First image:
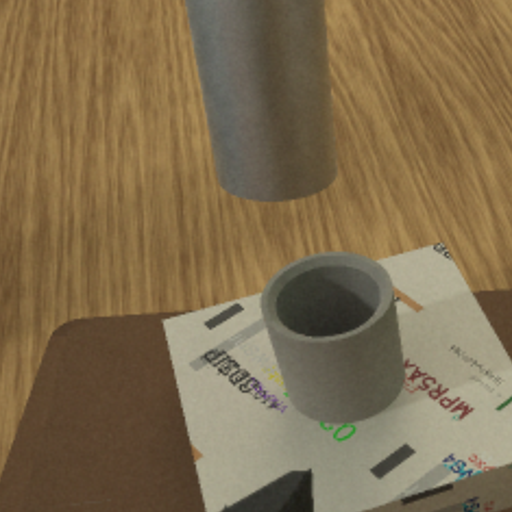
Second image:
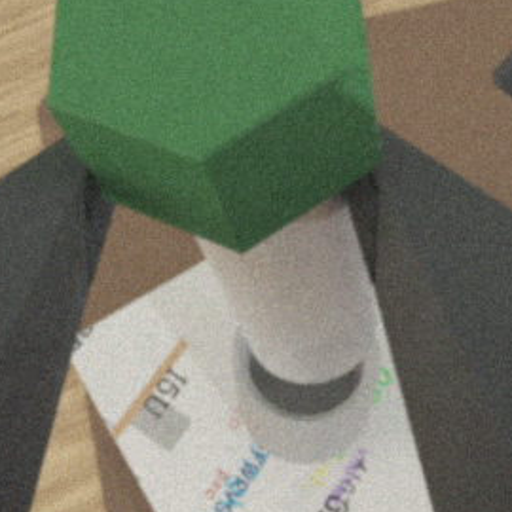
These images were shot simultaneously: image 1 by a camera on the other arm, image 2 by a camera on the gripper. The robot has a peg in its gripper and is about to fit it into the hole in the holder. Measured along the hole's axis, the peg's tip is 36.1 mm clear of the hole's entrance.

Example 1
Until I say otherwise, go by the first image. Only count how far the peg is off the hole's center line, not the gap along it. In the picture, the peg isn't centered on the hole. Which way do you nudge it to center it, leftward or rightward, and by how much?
Rightward, 4.8 mm
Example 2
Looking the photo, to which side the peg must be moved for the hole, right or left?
Right
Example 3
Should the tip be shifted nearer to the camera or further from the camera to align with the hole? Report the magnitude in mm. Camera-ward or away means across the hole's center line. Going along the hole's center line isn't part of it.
nearer, 2.1 mm
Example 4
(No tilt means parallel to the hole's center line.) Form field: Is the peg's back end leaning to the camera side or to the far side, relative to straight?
The back end leans 7° to the far side.
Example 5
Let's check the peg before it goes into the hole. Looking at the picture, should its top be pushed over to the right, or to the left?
Left
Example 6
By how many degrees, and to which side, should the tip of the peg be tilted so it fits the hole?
6° to the right
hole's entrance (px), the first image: (326, 294)
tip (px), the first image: (278, 173)
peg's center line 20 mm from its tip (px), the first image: (266, 83)
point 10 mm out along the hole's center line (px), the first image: (320, 264)
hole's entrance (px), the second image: (305, 354)
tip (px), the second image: (310, 319)
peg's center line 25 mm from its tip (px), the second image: (291, 265)
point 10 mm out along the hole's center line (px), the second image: (306, 339)
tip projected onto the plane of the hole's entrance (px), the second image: (307, 375)
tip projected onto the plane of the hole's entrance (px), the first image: (307, 293)
